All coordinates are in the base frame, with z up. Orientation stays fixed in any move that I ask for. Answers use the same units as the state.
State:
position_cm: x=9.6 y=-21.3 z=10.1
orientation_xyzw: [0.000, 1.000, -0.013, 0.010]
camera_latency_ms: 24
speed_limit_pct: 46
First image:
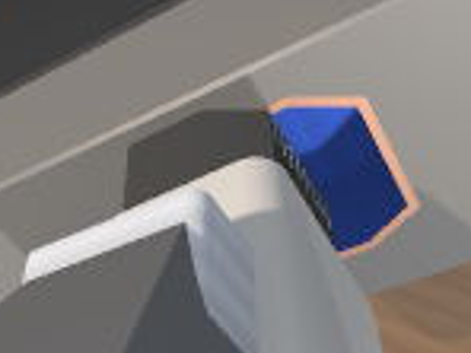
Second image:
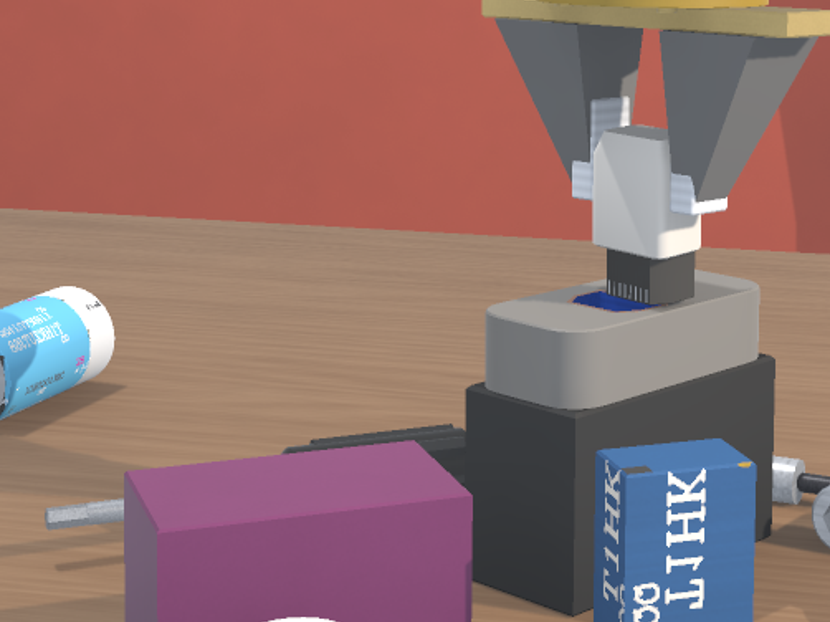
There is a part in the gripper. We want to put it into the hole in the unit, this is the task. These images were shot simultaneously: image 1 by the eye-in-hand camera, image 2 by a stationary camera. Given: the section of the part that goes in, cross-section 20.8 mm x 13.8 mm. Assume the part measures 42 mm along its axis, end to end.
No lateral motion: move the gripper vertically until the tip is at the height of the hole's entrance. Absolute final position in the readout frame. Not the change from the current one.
x=9.6 y=-21.3 z=9.9

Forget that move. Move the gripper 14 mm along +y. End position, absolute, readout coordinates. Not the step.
x=9.6 y=-19.9 z=10.1
